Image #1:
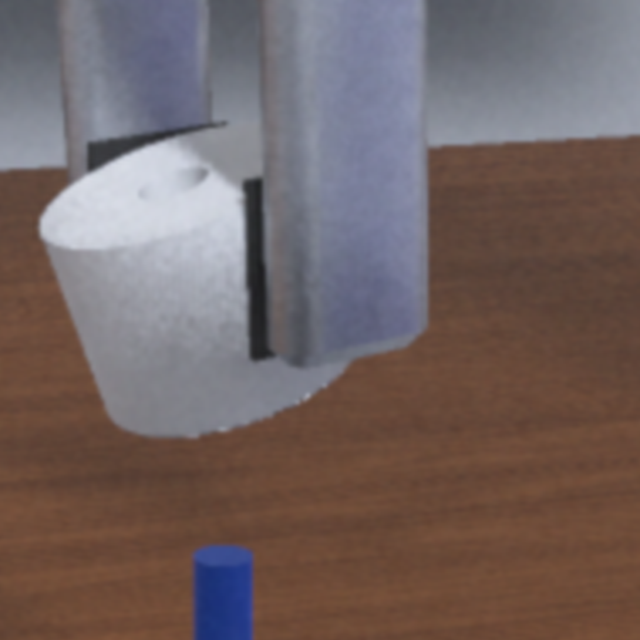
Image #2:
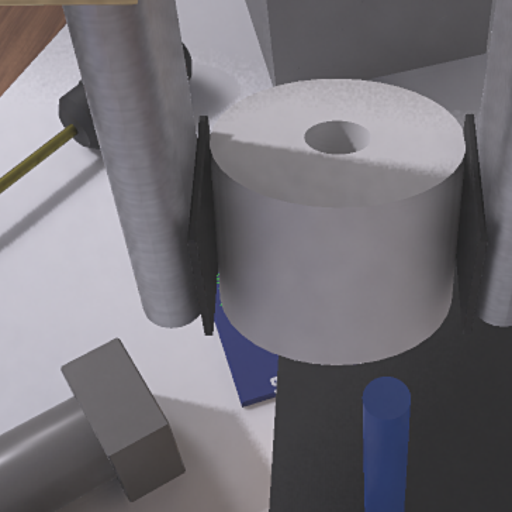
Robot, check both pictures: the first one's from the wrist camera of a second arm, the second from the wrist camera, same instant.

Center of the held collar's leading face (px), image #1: (234, 368)
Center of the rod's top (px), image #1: (222, 555)
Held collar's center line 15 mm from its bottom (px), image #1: (190, 236)
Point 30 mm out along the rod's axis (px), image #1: (222, 285)
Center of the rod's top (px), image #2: (386, 397)
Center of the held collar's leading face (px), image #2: (335, 289)
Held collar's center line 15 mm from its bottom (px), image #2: (337, 182)
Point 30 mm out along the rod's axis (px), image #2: (389, 273)
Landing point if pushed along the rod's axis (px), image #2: (340, 381)
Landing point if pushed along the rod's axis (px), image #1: (234, 577)
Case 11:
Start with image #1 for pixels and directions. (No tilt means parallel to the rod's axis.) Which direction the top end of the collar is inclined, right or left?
It is inclined to the left.
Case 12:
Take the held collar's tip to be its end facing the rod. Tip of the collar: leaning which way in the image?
Right
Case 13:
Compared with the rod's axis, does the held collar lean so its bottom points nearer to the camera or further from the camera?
Further
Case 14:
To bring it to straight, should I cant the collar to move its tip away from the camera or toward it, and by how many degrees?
Tip toward the camera, 9°
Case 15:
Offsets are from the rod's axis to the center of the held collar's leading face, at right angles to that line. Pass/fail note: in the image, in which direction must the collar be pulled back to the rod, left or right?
Left
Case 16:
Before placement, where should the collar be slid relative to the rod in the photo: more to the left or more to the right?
It should be slid more to the left.
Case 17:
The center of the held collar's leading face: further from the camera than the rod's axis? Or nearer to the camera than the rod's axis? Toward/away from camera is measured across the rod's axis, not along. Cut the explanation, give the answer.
Nearer
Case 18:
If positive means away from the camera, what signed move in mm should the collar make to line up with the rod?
+7 mm
